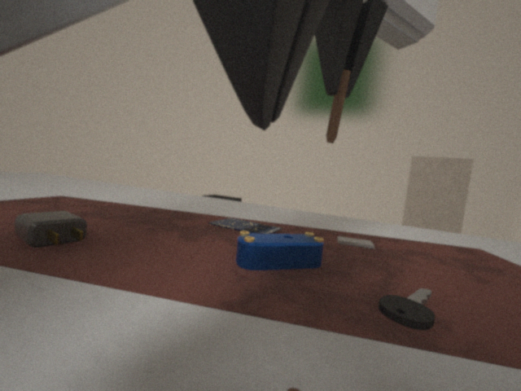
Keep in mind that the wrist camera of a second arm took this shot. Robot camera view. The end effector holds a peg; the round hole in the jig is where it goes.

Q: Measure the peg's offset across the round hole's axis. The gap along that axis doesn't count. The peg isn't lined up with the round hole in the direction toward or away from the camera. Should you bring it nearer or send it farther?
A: Farther
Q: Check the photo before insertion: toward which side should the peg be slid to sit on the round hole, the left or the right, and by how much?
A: The left, 19.9 mm
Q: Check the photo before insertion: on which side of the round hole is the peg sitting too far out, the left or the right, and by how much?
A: The right, 19.9 mm
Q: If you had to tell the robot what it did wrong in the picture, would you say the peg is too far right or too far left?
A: I'd say it's too far right.
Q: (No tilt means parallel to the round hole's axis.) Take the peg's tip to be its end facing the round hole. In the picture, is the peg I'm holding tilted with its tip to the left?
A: Yes
